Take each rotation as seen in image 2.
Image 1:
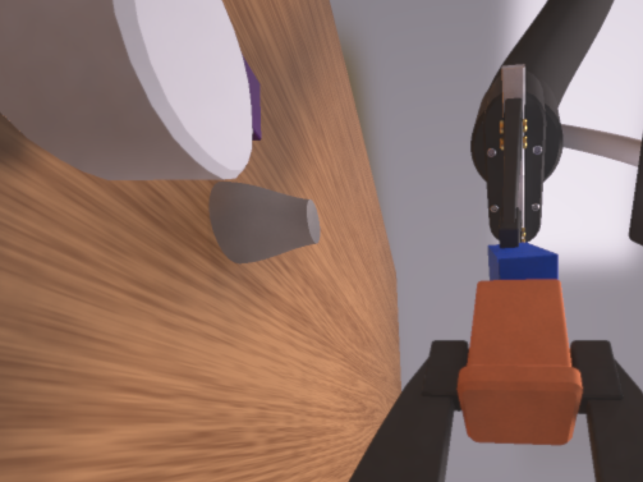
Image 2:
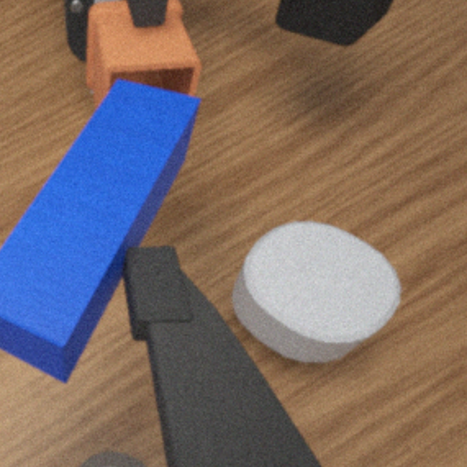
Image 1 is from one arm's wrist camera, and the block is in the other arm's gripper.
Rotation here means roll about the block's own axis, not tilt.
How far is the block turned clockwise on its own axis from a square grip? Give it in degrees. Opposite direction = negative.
-2
